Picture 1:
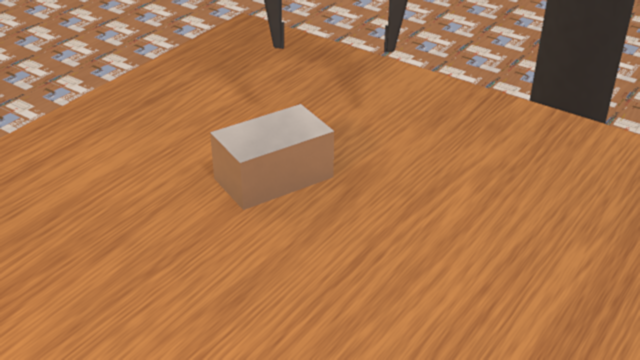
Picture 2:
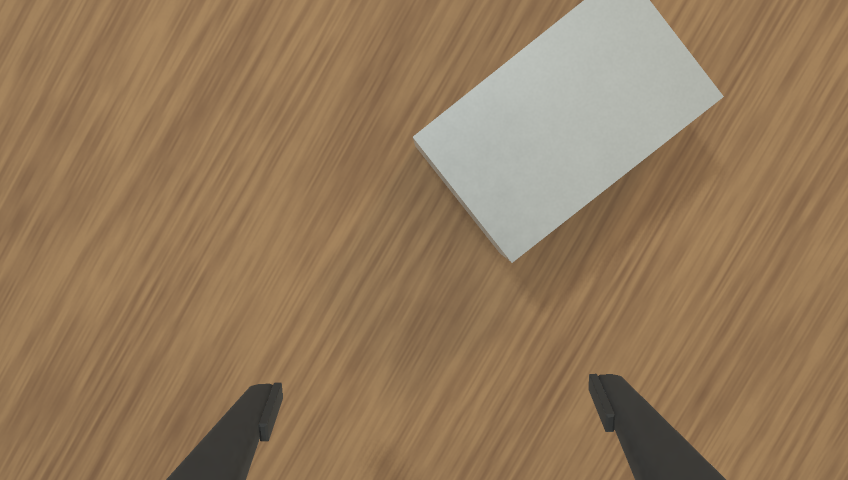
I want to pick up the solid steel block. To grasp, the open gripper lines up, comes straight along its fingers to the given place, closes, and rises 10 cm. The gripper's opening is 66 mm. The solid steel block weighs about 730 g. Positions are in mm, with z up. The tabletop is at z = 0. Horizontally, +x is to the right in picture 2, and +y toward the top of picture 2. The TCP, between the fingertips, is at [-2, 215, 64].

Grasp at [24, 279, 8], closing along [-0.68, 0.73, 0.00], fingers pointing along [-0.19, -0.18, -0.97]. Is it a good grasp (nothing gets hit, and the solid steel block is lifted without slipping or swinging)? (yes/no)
yes
